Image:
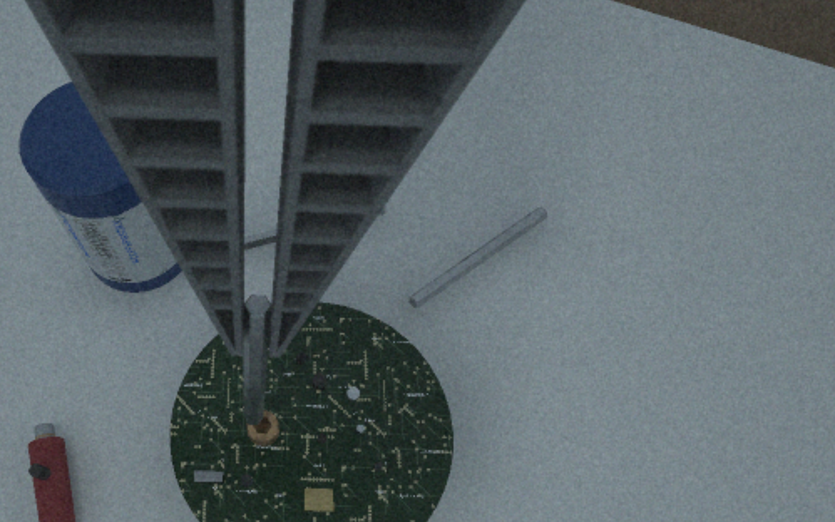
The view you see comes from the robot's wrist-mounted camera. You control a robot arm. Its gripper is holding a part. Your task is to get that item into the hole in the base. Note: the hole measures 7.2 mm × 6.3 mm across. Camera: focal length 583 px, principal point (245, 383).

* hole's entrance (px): (262, 425)
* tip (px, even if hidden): (253, 417)
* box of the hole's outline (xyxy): [253, 417, 271, 433]
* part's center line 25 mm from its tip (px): (254, 391)

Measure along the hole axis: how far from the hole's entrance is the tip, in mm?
Hard to tell when looking along the axis: about 6 to 29 mm. A look from the side would settle it.
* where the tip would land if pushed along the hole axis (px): (256, 429)

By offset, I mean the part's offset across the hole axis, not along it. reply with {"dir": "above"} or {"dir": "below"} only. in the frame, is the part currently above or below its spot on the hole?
{"dir": "below"}

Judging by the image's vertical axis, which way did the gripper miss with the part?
Down

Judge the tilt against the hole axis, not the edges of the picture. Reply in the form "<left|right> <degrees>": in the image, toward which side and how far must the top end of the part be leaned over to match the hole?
left 4

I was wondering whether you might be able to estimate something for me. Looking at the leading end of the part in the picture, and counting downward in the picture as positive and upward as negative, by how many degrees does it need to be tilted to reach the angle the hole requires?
-5°
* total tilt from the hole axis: 6°
